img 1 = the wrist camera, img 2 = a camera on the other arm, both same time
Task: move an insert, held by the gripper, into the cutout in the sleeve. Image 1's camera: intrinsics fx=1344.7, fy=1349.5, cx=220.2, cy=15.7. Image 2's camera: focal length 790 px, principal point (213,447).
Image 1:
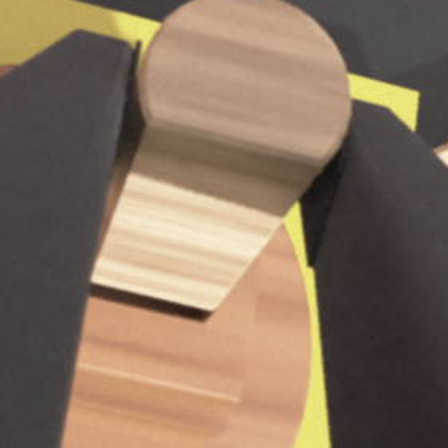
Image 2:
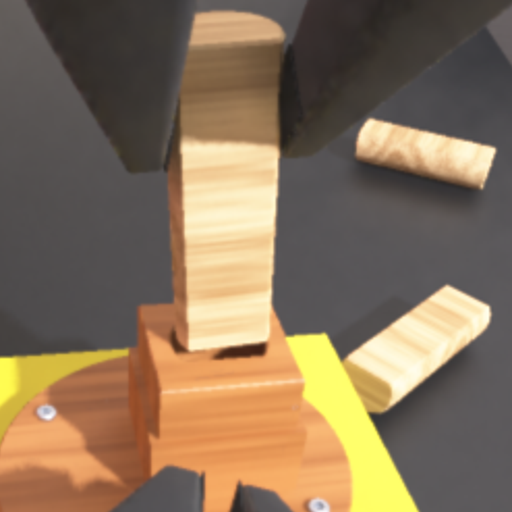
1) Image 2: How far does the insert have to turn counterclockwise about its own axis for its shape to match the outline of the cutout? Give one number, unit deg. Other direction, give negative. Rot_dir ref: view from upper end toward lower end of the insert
2

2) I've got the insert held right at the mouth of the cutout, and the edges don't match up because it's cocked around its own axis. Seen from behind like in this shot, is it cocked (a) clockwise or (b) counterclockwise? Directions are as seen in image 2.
a

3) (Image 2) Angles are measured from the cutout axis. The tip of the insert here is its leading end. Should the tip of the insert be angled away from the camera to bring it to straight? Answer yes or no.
no

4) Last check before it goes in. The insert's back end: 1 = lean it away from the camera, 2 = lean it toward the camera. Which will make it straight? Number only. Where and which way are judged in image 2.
1

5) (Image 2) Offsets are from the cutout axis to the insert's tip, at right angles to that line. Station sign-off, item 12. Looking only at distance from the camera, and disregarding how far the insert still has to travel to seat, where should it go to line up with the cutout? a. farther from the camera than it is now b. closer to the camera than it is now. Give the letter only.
b

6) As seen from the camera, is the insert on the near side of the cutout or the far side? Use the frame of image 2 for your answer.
far

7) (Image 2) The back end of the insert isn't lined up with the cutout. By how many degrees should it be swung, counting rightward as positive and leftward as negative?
+5°

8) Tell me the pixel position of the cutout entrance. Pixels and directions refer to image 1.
(150,261)

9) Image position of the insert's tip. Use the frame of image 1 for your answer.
(160,254)

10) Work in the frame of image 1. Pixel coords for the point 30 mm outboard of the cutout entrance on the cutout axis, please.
(202,202)

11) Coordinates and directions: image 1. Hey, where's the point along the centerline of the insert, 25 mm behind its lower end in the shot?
(187,202)

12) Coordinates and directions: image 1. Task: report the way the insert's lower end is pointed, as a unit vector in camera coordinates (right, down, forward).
[-0.17, 0.42, 0.89]

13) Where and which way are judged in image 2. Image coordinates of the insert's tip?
(222,331)

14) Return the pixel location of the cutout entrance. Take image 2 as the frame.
(218,340)

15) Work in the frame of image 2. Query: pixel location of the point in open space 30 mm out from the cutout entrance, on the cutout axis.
(230,221)

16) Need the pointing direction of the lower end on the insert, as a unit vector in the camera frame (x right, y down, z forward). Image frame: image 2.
[0.01, 0.70, 0.72]

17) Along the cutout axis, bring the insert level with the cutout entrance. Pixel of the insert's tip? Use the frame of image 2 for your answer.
(221,338)

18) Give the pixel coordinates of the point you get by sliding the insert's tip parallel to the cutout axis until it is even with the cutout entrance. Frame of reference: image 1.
(157,258)
